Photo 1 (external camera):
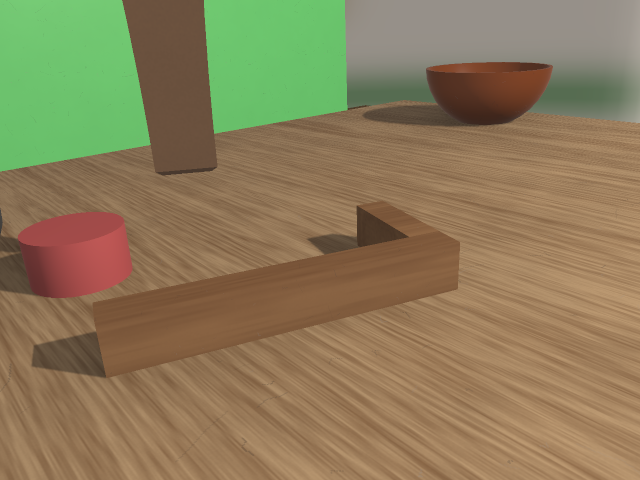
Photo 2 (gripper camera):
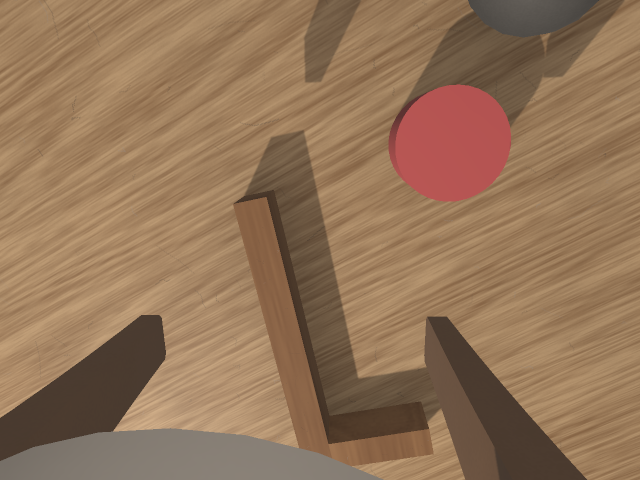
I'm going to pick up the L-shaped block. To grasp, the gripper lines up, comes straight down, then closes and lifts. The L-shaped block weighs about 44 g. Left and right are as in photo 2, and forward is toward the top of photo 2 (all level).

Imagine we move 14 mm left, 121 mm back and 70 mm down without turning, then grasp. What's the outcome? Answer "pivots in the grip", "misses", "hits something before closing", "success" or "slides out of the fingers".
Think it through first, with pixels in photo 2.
Open fingertips: [208, 464] and [364, 468]
Their height above the table: 6 mm
Way in: clear.
Between the pads: nothing. They close 3 mm to the side of it.
Answer: misses

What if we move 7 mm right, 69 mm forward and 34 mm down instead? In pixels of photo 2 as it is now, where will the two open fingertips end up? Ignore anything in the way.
[200, 135] and [437, 132]

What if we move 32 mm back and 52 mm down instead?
[211, 345] and [399, 346]

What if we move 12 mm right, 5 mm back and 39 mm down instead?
[227, 304] and [435, 305]
